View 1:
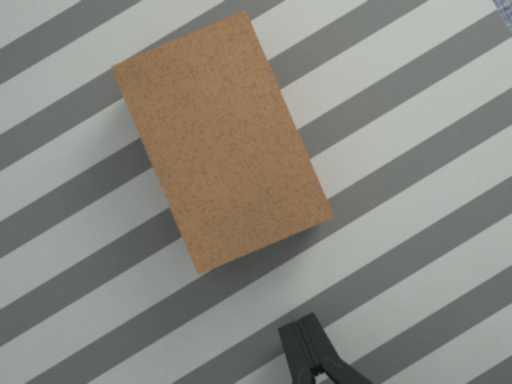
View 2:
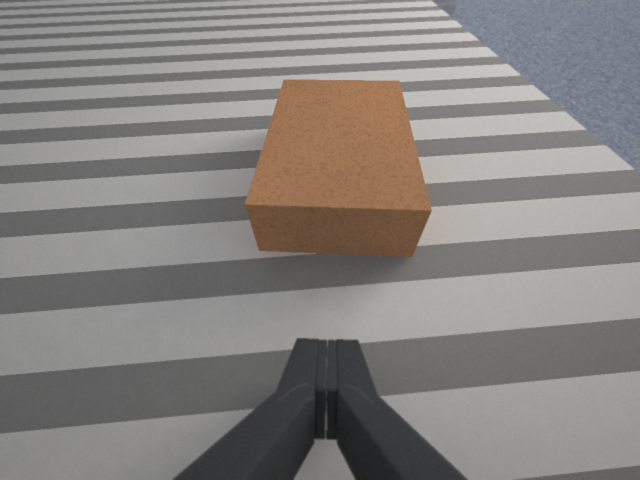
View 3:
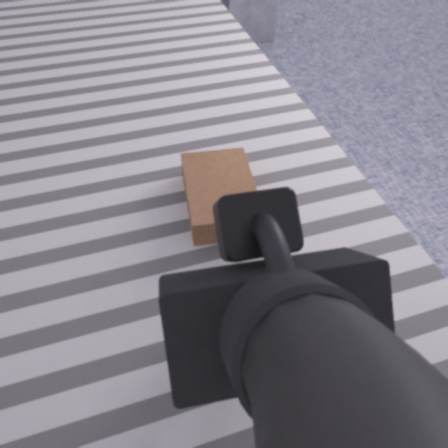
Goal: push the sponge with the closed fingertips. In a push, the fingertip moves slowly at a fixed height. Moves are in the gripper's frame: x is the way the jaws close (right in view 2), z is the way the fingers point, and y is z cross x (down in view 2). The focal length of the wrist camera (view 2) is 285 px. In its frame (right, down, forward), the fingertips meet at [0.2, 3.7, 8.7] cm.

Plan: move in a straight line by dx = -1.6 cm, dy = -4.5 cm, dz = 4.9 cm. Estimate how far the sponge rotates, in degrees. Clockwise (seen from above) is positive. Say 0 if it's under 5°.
9

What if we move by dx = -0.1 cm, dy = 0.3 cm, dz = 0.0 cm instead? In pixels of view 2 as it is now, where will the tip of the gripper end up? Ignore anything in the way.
[322, 367]
